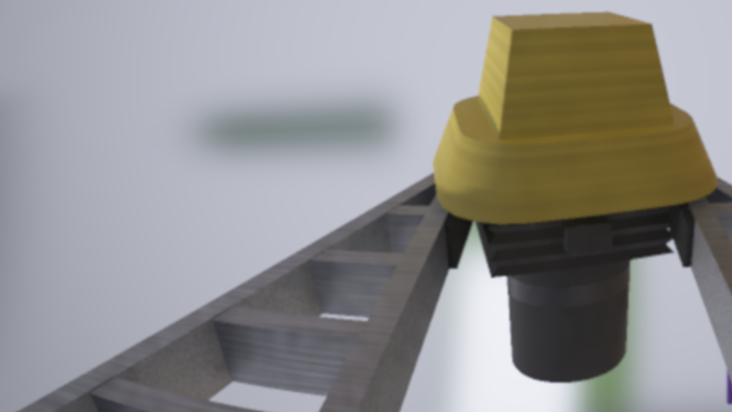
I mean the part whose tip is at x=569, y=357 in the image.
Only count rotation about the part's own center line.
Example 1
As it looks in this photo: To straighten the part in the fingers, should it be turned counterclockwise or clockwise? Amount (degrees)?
clockwise, 15°

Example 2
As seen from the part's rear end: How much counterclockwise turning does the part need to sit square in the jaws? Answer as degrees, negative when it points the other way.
-15

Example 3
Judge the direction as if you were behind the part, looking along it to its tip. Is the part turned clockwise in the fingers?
no

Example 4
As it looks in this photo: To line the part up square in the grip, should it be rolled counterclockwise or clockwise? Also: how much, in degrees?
clockwise, 15°
